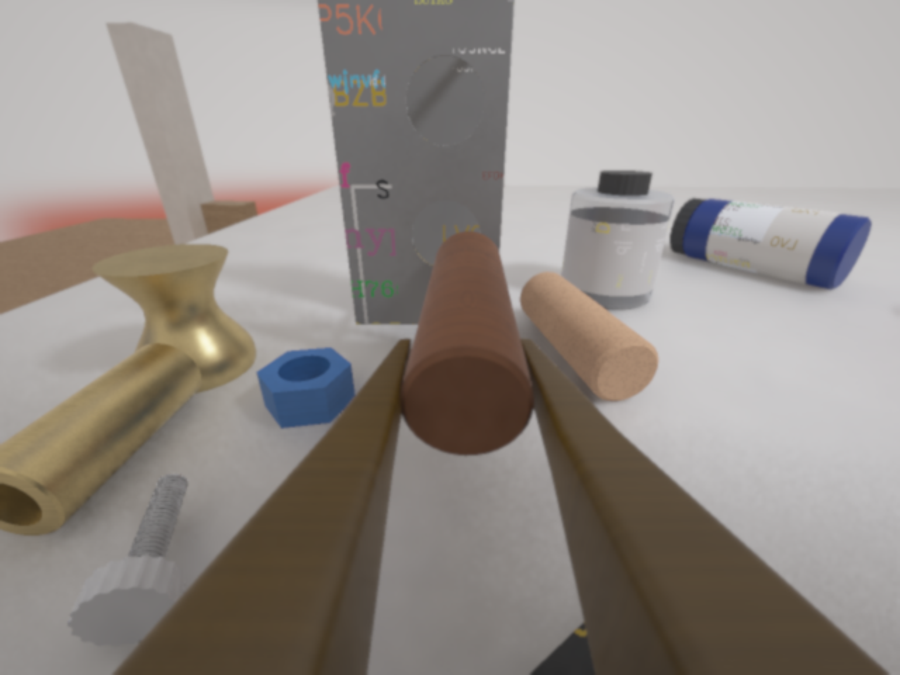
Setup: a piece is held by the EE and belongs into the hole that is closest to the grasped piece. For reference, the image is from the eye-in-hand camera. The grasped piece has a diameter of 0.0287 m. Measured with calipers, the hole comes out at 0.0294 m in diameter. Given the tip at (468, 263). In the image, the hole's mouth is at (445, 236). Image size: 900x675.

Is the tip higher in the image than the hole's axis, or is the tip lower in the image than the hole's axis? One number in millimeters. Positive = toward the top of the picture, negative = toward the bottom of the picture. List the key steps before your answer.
Tip at (468, 263), hole at (445, 236)
Gap along the axis ≈ 2.8 mm
Pushed straight in, it lands at (467, 261)
Its miss has a component of 25.7 px toward the bottom of the picture
Scale that way ≈ 2.27 px/mm
Offset = 25.7 / 2.27 = 11.3 mm
Answer: -11.3
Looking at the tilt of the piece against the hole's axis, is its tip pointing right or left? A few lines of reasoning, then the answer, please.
Tip at (468, 263)
50 mm back along its center line: (467, 309)
If it were straight, that would be at (474, 309)
The difference has a component of 6.7 px left
At about 3.07 px/mm, that's 6.7 / 3.07 = 2.2 mm
Its tail end leans asin(2.2 / 50) = 3° that way, so its tip points right
Answer: right
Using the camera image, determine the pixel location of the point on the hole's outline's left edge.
(411, 236)
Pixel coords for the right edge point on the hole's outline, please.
(480, 236)
